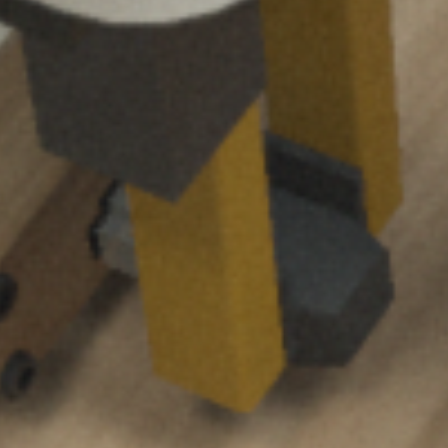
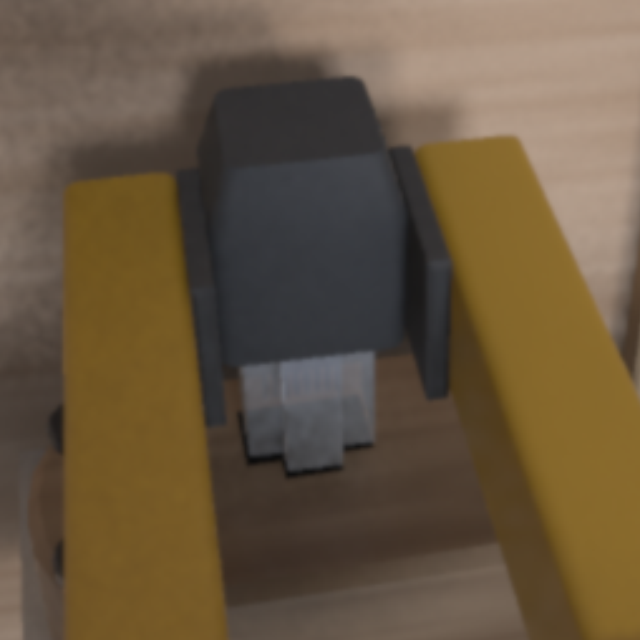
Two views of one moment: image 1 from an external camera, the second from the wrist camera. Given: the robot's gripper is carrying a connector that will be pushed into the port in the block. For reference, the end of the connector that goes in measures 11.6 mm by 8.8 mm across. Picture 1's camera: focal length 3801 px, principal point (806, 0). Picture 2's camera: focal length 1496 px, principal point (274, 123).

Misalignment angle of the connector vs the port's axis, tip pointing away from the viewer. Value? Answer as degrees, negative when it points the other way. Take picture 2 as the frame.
2
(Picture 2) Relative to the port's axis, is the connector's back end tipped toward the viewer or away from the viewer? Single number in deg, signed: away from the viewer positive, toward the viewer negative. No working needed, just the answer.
-2
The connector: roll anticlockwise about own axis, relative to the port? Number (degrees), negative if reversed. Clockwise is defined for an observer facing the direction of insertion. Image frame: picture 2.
-2
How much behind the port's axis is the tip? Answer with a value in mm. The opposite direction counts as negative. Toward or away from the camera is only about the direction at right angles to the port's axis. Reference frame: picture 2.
-1
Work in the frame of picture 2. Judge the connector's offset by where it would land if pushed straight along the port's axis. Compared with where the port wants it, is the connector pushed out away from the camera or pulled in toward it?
Pulled in
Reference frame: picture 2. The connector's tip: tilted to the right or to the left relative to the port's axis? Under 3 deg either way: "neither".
neither
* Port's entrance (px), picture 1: (115, 213)
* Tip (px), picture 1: (123, 214)
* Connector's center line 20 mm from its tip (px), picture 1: (259, 266)
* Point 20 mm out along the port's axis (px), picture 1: (251, 267)
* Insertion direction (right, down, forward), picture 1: [-0.90, -0.32, 0.28]
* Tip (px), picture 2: (307, 423)
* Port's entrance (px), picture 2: (304, 429)
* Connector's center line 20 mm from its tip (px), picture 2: (301, 263)
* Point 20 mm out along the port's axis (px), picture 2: (297, 267)
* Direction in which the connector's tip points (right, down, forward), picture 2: [0.04, 0.80, 0.60]
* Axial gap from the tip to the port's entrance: 1 mm
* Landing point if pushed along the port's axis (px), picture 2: (307, 434)
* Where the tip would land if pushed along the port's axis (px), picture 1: (114, 211)
